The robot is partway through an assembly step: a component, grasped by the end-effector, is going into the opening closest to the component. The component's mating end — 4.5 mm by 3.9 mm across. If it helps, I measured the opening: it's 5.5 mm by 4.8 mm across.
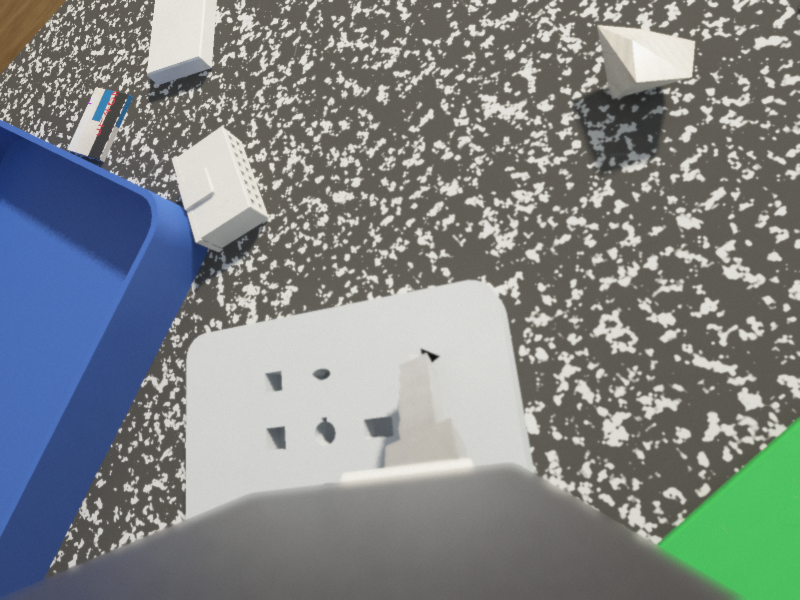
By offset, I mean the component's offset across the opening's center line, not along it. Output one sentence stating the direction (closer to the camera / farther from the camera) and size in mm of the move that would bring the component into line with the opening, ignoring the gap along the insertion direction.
Move it 2.3 mm closer to the camera.

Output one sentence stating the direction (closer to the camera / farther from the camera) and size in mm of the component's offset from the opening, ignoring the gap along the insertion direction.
The component is 2.3 mm farther from the camera.

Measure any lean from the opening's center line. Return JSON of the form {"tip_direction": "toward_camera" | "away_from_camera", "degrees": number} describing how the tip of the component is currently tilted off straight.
{"tip_direction": "away_from_camera", "degrees": 27}

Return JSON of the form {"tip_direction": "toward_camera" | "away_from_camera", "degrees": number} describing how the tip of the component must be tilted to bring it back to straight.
{"tip_direction": "toward_camera", "degrees": 27}

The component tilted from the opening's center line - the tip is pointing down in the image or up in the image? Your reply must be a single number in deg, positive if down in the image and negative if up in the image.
-23

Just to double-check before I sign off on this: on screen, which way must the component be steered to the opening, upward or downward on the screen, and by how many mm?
Upward, 0.8 mm

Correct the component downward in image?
No

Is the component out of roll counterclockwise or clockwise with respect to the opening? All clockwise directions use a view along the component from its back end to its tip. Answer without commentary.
Counterclockwise

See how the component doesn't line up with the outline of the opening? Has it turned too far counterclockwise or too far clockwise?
counterclockwise
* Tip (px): (417, 358)
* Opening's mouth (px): (427, 358)
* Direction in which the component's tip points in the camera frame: [0.00, -0.29, 0.96]
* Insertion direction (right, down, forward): [0.34, 0.20, 0.92]
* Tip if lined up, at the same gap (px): (426, 357)
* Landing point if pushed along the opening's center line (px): (418, 358)
